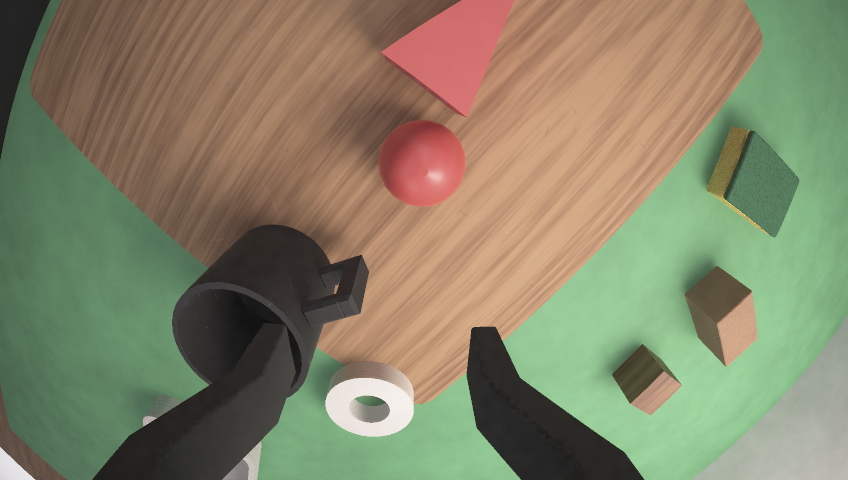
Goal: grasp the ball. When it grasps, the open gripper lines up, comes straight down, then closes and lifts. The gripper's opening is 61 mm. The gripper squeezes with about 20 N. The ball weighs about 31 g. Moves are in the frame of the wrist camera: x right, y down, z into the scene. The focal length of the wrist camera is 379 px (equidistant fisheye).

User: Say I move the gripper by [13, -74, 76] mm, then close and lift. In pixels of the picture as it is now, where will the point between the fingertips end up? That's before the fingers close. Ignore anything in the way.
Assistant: [419, 173]

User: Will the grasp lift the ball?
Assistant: Yes
